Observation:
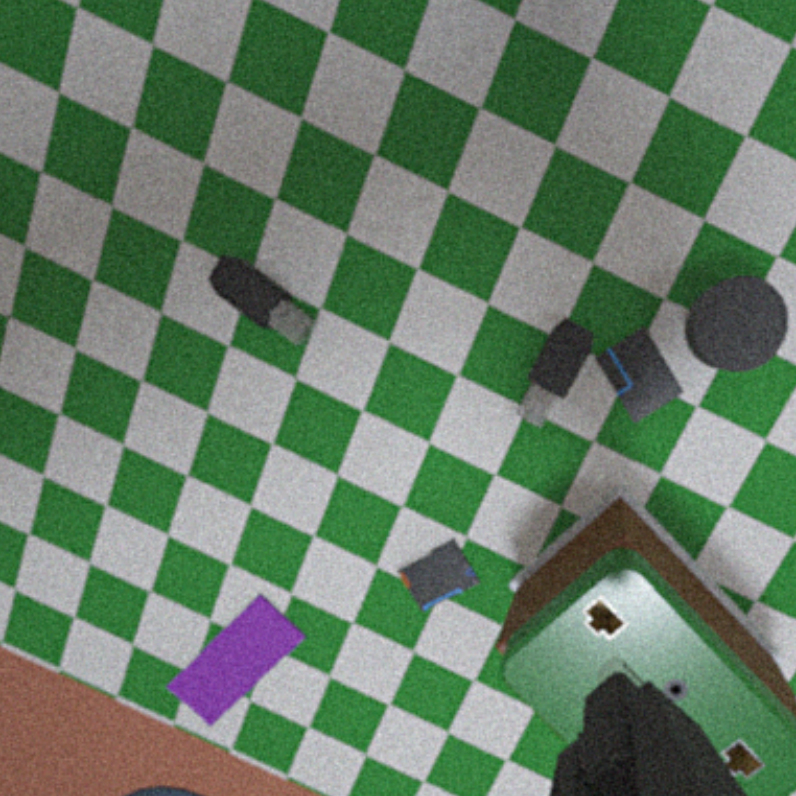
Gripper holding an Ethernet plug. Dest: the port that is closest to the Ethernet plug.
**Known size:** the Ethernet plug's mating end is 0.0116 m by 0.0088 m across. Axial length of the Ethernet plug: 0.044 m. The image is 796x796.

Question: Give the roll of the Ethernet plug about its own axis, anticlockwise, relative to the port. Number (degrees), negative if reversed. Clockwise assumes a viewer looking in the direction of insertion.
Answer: 1
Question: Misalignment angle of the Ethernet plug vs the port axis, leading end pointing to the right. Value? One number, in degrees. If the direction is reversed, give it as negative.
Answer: -1
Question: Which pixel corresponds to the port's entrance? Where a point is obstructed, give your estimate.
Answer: [605, 617]
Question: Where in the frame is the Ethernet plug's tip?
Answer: [622, 676]
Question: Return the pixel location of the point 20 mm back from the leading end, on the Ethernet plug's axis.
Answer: [626, 720]
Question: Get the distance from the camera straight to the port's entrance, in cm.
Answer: 20.4 cm
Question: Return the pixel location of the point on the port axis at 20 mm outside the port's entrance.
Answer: [605, 646]
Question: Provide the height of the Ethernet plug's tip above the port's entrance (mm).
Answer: 40.0
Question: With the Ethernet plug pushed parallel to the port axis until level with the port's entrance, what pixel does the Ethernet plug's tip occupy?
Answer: [619, 613]
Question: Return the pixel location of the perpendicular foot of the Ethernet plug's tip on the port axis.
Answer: [605, 682]
